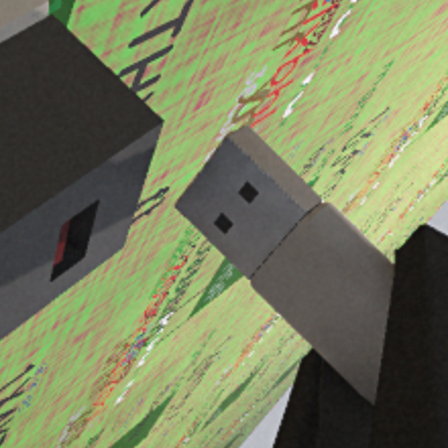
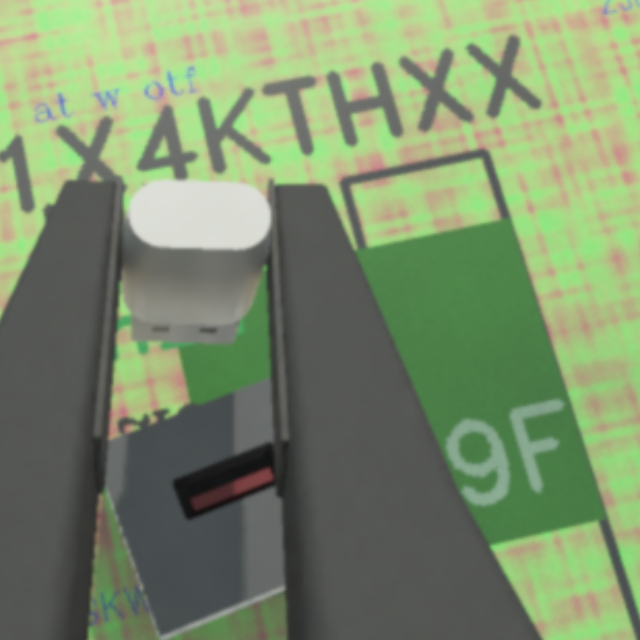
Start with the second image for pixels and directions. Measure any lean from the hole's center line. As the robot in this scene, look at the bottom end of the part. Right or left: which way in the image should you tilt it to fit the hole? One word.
right
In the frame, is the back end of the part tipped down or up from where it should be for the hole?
up
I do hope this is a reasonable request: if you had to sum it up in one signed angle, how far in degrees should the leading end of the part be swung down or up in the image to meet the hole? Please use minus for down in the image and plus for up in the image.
+2°
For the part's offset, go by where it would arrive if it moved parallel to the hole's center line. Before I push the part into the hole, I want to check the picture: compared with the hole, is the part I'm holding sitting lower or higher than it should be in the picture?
higher
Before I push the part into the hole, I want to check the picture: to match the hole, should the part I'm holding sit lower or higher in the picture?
lower
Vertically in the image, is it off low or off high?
High
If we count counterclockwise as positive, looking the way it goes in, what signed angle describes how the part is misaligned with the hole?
-22°
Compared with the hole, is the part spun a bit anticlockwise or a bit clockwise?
clockwise
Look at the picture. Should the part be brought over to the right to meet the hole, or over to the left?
right
